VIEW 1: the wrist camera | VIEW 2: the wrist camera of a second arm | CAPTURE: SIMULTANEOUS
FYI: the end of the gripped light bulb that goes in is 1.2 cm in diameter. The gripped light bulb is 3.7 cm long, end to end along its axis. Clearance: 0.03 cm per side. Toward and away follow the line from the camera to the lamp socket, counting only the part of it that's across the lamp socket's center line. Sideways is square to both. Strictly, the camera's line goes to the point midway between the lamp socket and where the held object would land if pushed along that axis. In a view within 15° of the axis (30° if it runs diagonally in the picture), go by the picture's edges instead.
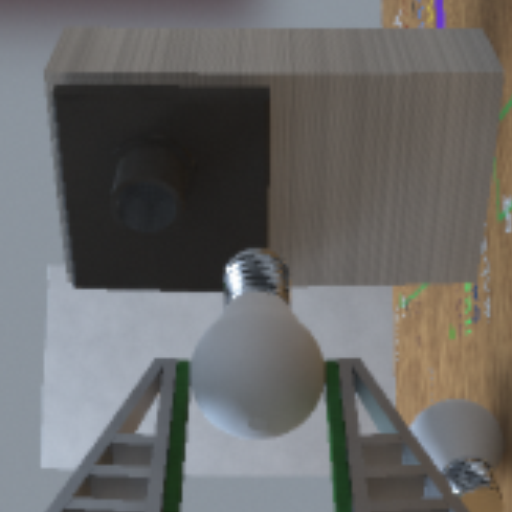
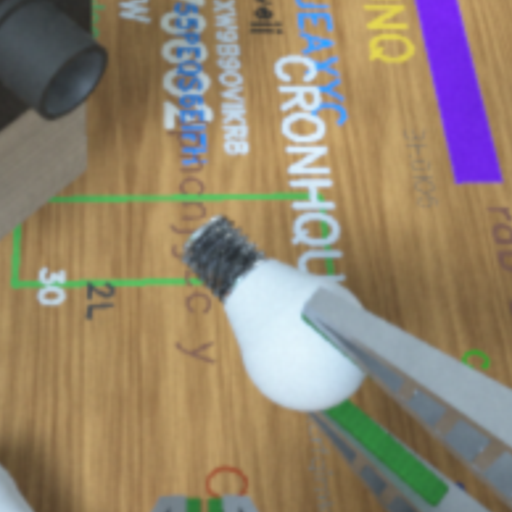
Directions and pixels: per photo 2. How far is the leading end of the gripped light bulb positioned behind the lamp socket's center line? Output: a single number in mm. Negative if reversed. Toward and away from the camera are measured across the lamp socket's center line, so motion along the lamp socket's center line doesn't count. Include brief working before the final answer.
Photo 2: leading end at [202, 237], lamp socket at [74, 83]
Photo 1: leading end at [257, 271], lamp socket at [146, 208]
Let g be the gap along the axis, d the offset away from photo 2's camera, and s the offset downward in photo 2
s ≈ 5.5 mm
In photo 2 it looks 34.8 mm out along the axis: 0.9 g + 0.44 d - 0.01 s = 34.8
In photo 1 it looks 22.1 mm across the axis (right is positive): 0.81 d + 0.59 s = 22.1
Solving: g = 27.3 mm, d = 23.3 mm
So: +23.3
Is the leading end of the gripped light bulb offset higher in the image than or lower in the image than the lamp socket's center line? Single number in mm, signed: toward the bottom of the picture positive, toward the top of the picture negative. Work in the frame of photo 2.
+5.5
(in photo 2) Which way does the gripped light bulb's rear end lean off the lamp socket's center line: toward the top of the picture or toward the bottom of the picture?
down
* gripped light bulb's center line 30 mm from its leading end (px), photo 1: [257, 393]
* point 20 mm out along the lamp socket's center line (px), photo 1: [135, 264]
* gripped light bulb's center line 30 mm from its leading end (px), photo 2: [325, 361]
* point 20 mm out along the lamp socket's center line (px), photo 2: [160, 156]
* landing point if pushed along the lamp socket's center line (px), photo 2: [95, 142]
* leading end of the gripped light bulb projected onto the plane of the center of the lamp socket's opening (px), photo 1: [258, 191]
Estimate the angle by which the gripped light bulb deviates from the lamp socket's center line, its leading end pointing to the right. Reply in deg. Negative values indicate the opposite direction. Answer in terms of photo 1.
-1
